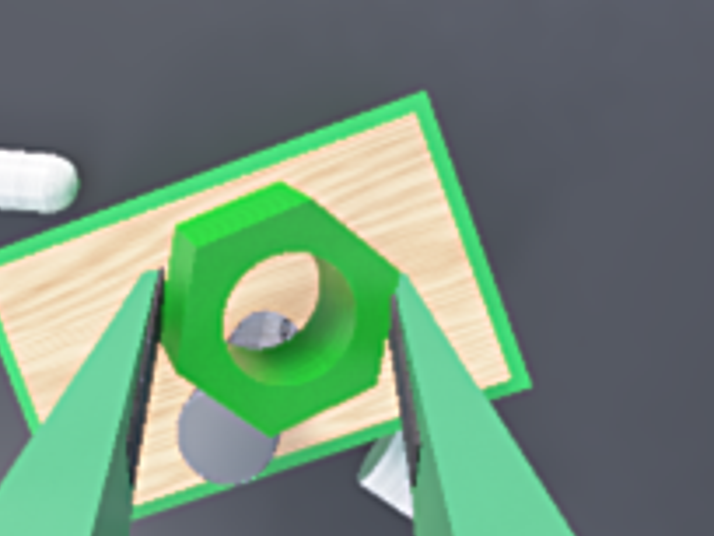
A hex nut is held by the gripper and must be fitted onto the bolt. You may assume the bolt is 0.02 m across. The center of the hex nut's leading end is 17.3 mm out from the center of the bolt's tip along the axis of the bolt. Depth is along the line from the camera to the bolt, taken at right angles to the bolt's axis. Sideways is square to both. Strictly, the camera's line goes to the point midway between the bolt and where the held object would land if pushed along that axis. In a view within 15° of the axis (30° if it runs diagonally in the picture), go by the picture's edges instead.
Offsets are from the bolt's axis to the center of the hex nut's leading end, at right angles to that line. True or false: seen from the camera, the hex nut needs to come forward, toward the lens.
False
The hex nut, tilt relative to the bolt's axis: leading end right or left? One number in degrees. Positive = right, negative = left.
-22.4
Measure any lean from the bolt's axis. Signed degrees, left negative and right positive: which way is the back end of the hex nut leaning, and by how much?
+22.4°
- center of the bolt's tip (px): (226, 435)
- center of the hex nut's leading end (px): (260, 289)
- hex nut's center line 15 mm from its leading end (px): (287, 316)
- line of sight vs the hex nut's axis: 22.4°
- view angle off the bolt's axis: 20.1°
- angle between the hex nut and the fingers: 26.0°
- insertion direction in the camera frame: [0.08, -0.08, 0.99]
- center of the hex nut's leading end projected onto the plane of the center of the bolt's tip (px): (270, 273)
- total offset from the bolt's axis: 31.8 mm
